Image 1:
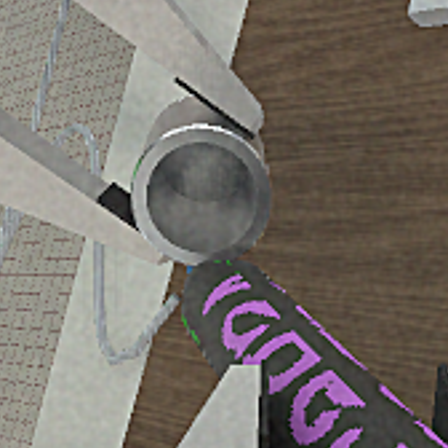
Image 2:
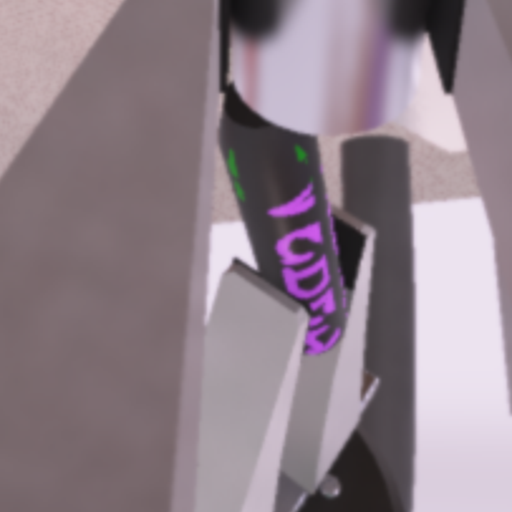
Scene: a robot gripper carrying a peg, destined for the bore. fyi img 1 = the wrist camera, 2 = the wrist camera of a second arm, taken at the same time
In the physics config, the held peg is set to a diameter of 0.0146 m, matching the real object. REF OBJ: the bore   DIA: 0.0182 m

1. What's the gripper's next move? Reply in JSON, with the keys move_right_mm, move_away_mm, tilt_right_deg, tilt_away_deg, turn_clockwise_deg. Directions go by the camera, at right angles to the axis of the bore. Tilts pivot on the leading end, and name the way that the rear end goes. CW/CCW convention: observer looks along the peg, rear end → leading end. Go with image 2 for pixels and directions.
{"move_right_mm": 8.7, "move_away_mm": -7.7, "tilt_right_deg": -8, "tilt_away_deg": -12, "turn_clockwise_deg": 0}
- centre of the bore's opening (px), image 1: [202, 199]
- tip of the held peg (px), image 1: [214, 289]
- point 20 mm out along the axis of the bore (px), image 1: [200, 229]
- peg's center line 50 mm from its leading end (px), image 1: [327, 421]
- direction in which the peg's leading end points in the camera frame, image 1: [-0.33, -0.39, 0.86]
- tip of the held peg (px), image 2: [258, 97]
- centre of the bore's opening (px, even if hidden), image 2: [324, 69]
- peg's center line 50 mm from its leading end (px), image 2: [296, 257]
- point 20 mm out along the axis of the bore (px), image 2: [317, 180]
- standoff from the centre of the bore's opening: 1.24 cm
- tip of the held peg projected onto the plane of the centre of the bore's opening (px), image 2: [259, 28]
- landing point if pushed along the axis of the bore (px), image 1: [214, 266]

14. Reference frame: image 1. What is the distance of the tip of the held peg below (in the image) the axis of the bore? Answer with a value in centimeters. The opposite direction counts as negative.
1.15

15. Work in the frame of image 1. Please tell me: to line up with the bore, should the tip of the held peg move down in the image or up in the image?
up
